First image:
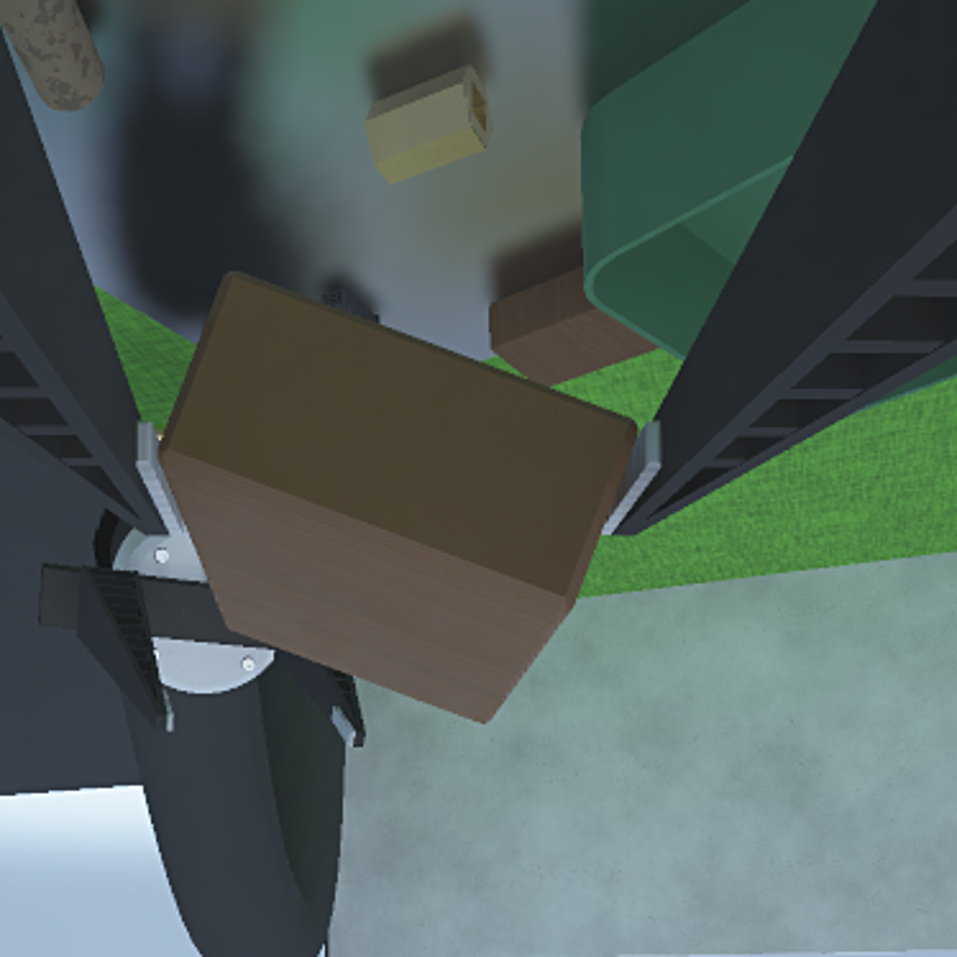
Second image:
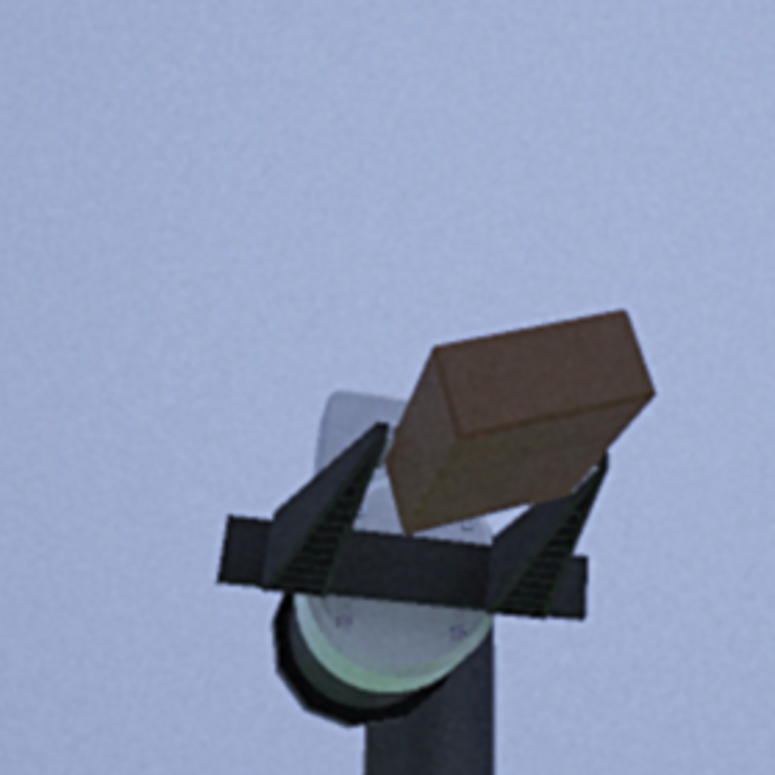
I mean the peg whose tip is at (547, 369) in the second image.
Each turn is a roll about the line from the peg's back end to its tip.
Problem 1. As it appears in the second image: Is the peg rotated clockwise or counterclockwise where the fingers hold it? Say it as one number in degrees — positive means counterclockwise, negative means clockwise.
21

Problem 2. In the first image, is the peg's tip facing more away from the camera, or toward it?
away

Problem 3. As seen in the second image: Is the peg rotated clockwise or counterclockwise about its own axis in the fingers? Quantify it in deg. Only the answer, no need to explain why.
21° counterclockwise

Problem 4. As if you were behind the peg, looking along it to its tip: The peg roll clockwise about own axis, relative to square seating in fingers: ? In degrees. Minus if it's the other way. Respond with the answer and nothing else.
21

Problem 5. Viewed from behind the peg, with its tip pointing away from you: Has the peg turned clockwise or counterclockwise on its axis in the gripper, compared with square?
clockwise
